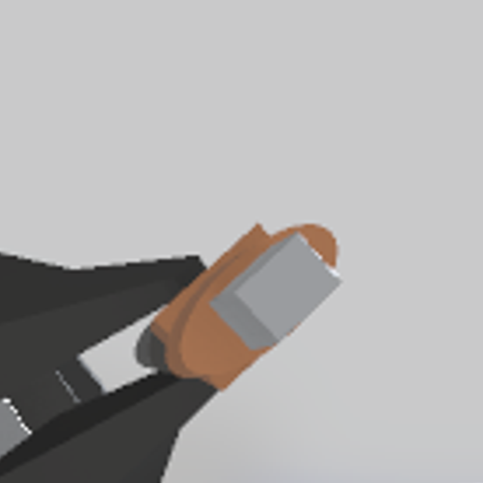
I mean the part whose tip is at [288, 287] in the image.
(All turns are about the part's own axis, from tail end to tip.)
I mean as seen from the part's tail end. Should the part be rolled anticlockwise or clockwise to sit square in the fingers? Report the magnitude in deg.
Anticlockwise, 9.7 degrees
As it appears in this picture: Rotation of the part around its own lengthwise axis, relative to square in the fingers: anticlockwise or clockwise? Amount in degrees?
Anticlockwise, 9.7 degrees
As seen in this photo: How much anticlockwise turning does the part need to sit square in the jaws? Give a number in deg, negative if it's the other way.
-9.7
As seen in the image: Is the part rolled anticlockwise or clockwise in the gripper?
Anticlockwise
